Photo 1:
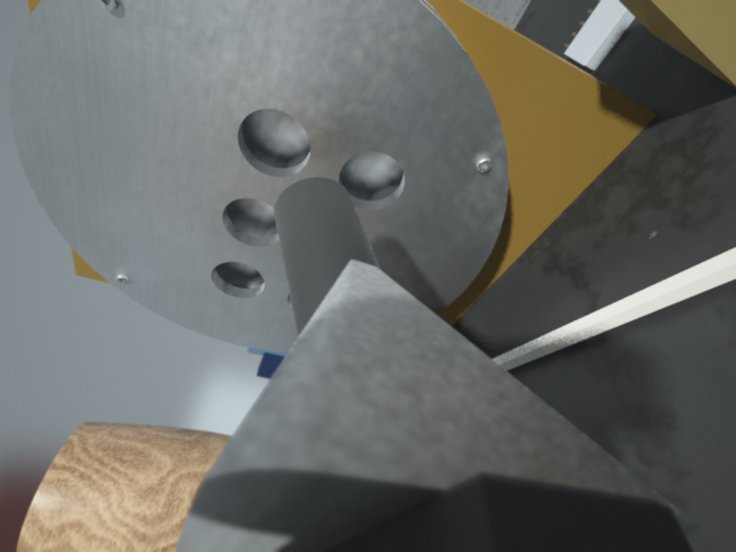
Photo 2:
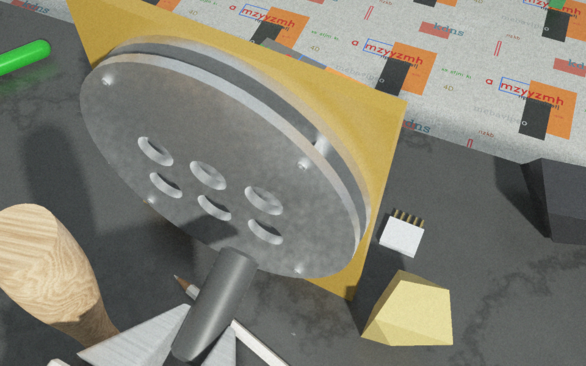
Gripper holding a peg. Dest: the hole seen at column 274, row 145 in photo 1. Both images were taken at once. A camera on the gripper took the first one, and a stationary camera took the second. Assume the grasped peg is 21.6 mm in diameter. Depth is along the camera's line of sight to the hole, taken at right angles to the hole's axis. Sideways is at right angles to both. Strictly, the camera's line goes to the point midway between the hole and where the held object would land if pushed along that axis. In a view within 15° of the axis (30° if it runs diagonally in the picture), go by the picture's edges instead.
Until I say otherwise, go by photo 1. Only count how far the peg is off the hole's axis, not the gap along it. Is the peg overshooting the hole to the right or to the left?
right
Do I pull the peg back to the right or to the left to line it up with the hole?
left
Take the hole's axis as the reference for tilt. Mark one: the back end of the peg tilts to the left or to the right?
right
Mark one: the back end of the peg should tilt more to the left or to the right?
left
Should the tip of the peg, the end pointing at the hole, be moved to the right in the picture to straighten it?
Yes
